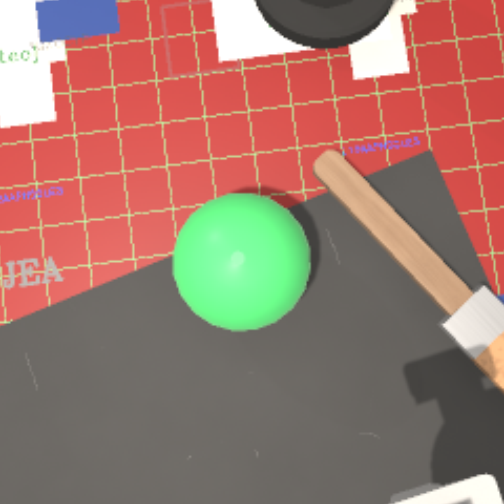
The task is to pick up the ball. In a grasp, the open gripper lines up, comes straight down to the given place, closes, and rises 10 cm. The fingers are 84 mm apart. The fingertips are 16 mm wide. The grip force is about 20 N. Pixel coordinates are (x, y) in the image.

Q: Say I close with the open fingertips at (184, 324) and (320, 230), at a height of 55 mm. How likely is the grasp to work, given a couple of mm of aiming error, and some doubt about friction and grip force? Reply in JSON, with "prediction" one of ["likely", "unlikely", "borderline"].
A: {"prediction": "borderline"}
